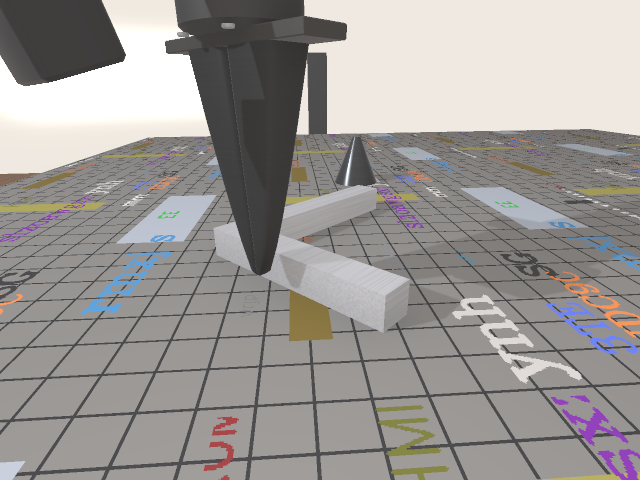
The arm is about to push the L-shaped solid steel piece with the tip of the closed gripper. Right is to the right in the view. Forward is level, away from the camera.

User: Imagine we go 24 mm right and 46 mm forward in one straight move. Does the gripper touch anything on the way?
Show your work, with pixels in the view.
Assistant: Path of the gripper's tip: (261, 272) to (306, 242)
Height above the table: 15 mm to 15 mm
After 13 mm, a finger hits the L-shaped solid steel piece at (283, 255).
Answer: Yes
